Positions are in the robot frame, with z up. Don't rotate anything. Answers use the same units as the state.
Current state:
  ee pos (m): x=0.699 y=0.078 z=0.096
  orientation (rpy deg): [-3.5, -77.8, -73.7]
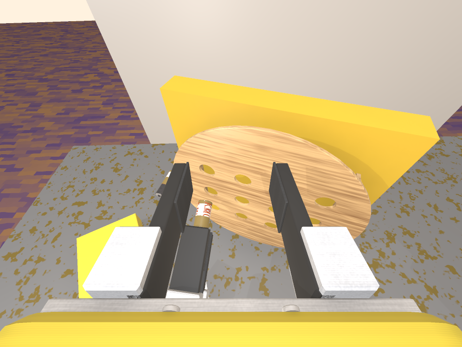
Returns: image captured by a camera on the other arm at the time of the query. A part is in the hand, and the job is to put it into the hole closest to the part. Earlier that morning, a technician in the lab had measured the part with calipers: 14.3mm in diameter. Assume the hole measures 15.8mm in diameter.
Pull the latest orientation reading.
[-3.5, -77.8, -73.7]
